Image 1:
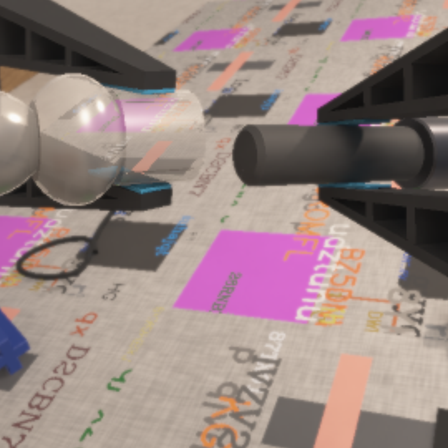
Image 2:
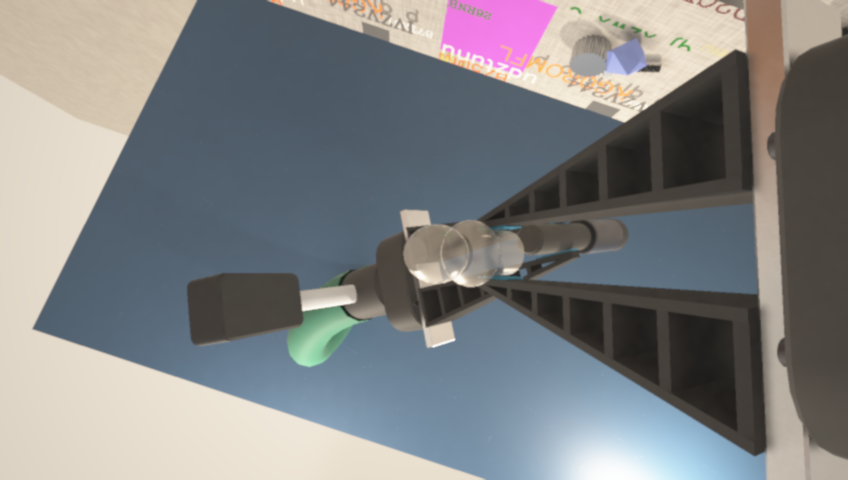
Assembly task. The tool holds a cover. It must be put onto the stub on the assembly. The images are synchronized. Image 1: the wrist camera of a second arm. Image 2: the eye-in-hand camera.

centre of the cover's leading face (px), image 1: (188, 135)
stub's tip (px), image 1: (244, 155)
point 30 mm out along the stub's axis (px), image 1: (117, 157)
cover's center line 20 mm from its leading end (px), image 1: (95, 138)
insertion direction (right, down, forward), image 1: [0.88, 0.01, 0.48]
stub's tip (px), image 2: (528, 239)
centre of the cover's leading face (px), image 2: (505, 252)
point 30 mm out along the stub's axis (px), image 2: (487, 242)
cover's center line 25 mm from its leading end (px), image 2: (468, 253)
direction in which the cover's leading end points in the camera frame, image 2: [0.72, 0.01, 0.69]
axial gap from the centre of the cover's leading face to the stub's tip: 15.4 mm
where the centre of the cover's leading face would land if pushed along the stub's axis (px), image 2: (525, 250)
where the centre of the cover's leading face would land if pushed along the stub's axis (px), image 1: (250, 135)

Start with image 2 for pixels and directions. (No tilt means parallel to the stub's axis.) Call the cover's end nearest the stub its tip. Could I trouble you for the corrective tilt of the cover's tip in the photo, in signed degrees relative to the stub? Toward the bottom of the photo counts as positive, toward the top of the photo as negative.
-3°

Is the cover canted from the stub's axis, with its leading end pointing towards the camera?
no

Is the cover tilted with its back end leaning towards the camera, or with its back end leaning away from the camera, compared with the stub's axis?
towards

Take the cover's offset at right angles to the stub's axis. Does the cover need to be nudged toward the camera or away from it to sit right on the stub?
Toward it

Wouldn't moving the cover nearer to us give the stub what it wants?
Yes

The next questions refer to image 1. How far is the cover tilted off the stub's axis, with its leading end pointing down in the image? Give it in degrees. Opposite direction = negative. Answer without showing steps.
-2

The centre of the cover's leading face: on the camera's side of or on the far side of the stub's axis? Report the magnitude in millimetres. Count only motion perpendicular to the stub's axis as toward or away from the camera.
2.9 mm to the camera's side

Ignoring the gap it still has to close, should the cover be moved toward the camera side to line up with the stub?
No
